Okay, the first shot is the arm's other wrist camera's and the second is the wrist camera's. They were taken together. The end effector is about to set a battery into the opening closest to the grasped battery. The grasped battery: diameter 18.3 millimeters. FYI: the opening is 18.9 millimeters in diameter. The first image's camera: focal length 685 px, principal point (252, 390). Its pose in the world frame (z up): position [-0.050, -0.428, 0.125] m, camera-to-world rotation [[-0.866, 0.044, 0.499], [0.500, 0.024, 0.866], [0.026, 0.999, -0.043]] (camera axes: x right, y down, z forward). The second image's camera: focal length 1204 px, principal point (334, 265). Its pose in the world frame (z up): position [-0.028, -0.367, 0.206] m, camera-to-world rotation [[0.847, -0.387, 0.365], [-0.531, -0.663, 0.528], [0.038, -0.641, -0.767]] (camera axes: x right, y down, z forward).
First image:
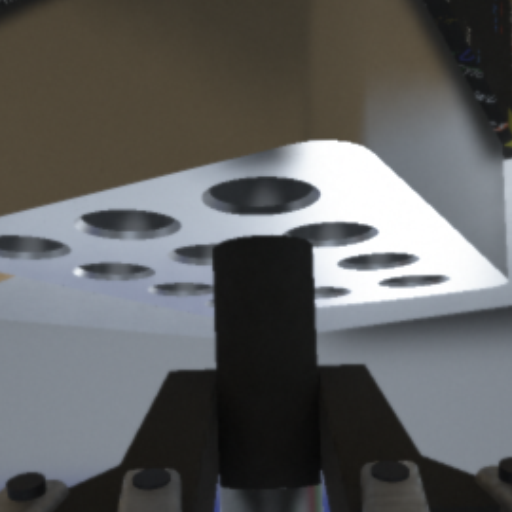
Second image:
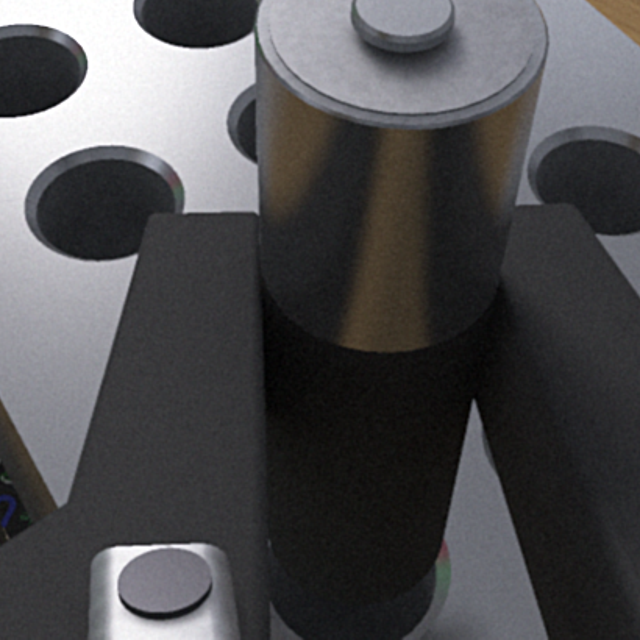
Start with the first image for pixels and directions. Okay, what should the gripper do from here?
It's lined up and straight, so slide it straight in.
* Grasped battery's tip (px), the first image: (262, 247)
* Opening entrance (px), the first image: (261, 197)
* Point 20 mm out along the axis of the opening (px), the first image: (264, 307)
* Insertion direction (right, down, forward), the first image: [-0.03, -1.00, 0.04]
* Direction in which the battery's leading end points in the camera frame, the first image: [-0.03, -1.00, 0.04]
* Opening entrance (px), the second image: (351, 564)
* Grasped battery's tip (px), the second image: (355, 523)
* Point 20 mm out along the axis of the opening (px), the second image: (361, 470)
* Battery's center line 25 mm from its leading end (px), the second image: (368, 386)
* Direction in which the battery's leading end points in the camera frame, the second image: [-0.03, 0.64, 0.77]
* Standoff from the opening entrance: 9.0 mm
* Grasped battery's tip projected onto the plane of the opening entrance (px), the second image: (351, 562)
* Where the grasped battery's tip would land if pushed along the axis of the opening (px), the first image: (261, 198)
